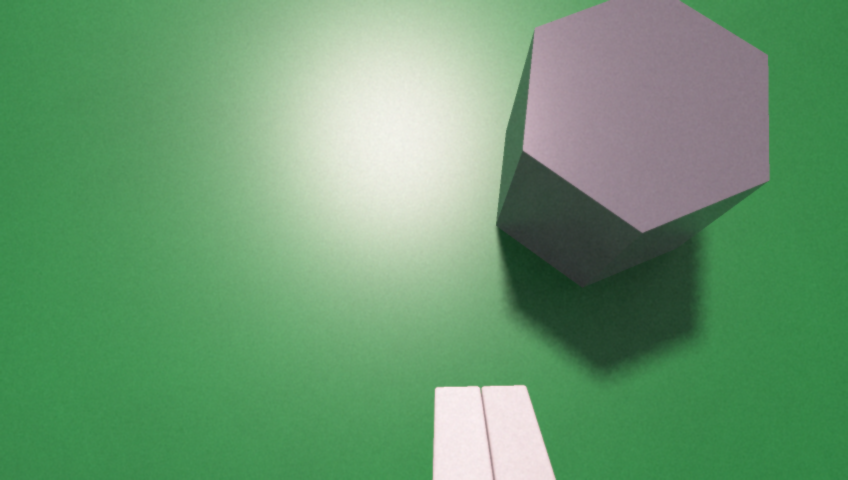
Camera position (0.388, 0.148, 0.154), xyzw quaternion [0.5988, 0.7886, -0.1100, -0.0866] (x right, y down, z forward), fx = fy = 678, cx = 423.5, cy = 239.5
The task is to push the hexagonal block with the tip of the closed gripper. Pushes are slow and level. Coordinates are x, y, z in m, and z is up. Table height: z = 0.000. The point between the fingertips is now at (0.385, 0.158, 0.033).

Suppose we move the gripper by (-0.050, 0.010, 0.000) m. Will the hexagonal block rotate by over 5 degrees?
No
